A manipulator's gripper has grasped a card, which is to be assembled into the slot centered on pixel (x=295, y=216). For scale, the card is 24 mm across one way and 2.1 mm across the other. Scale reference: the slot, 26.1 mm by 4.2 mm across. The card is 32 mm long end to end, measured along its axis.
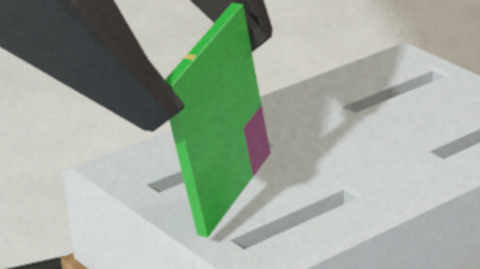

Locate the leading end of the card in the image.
(235, 194)
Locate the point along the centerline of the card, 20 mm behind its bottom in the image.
(215, 102)
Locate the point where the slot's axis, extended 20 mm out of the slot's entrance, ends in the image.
(292, 116)
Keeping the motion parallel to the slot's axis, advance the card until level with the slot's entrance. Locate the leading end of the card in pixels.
(236, 217)
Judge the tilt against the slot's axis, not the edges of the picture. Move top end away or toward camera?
away
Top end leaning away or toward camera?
toward
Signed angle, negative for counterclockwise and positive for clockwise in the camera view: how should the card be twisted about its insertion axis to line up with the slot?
24°
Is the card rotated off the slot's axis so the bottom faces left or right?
right
